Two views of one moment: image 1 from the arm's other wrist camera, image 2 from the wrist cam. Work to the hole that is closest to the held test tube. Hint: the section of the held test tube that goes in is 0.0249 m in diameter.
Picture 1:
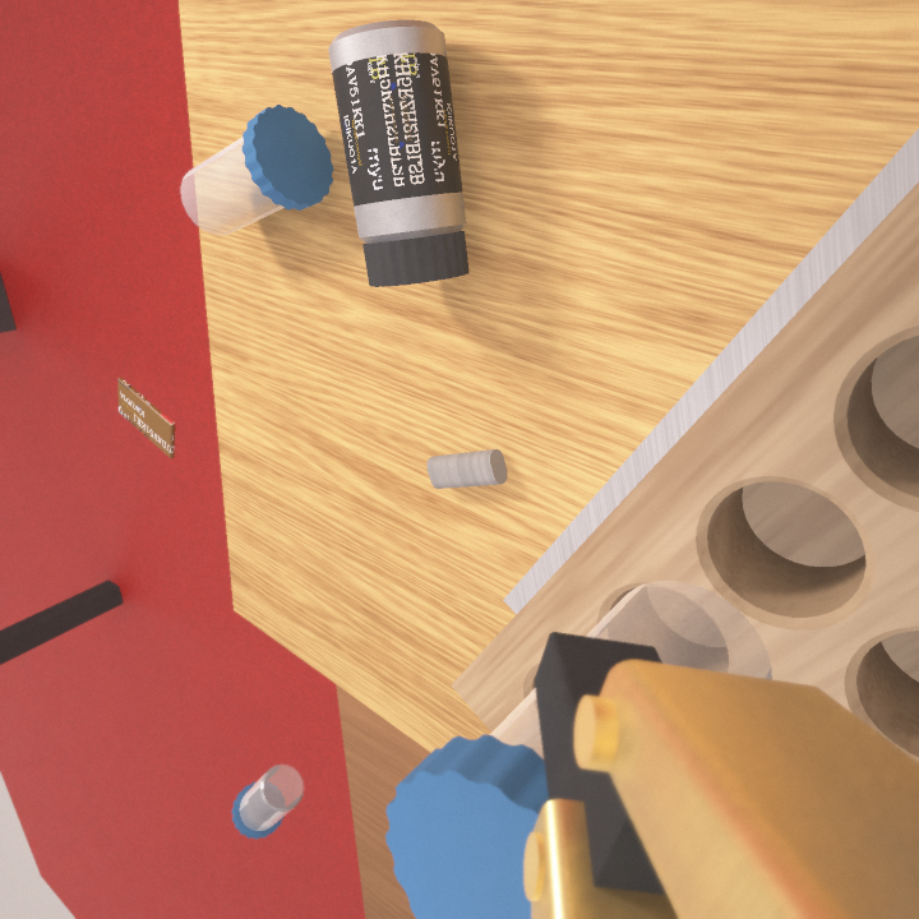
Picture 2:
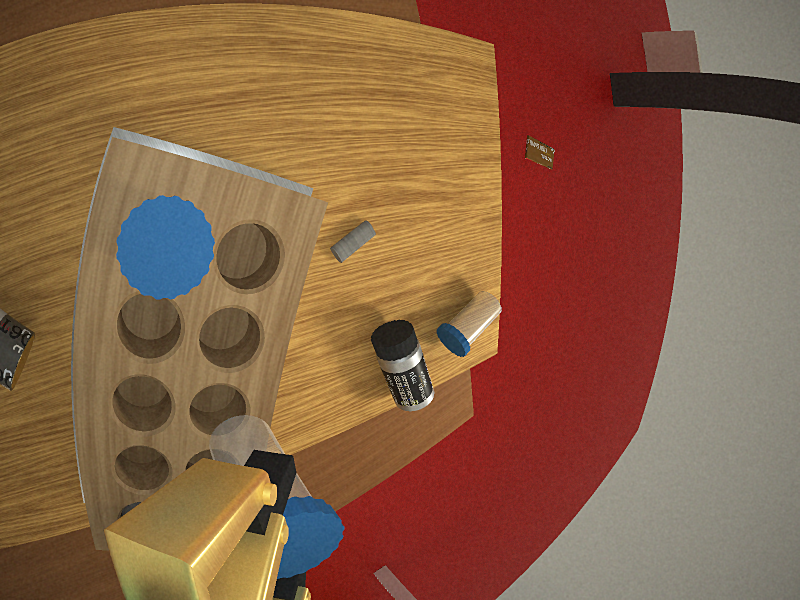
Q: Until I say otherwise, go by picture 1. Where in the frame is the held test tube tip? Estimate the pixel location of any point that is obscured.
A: (688,652)

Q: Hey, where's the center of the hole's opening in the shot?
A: (778,554)

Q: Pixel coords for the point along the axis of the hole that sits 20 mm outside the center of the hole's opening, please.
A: (743,609)

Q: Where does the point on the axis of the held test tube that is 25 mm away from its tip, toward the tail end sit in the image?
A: (617,750)

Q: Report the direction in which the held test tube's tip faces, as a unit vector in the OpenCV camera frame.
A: [0.60, -0.29, 0.74]

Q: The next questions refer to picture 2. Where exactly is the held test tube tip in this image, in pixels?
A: (240,441)

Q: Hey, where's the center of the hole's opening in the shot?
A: (218,412)

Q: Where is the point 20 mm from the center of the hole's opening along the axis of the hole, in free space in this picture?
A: (228,438)

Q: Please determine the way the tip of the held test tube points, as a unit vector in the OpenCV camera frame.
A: [-0.59, -0.30, 0.75]

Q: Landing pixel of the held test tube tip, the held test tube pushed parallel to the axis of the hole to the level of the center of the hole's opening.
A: (224,401)

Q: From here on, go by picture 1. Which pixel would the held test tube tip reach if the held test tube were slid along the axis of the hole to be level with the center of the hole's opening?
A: (748,566)

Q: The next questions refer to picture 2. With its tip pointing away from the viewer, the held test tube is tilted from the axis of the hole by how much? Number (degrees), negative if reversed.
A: -2.5

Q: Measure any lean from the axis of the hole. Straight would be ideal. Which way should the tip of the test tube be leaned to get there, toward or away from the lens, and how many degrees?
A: Away from the lens, 2.5°

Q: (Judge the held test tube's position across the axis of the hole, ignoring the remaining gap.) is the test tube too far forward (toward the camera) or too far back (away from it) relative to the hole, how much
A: too far forward, 4.6 mm

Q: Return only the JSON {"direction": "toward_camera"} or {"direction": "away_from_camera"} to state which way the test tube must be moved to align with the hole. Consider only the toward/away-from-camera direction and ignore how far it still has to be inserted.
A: {"direction": "away_from_camera"}

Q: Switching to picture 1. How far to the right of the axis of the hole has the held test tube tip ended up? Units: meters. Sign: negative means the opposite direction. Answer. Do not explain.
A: -0.0030
